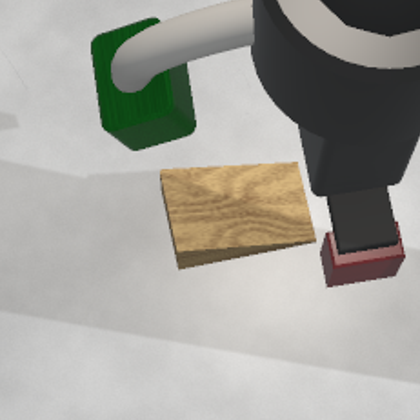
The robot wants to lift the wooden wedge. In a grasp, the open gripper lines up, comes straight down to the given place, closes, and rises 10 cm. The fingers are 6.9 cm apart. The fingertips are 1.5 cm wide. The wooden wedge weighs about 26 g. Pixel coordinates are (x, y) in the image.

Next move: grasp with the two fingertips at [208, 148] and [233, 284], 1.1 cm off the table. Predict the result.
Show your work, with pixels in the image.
Way in: clear.
The fingers overlap it by 1.1 cm from their tips.
Width at the pads: 4.0 cm
Once gripped, the pads press on it head-on.
Weight: about 26 g
Center of mass: [220, 213], 0.0 cm horizontally from the middle of where it's gripped
The pads can hold that.
Answer: It's held firmly, and lifts cleanly.
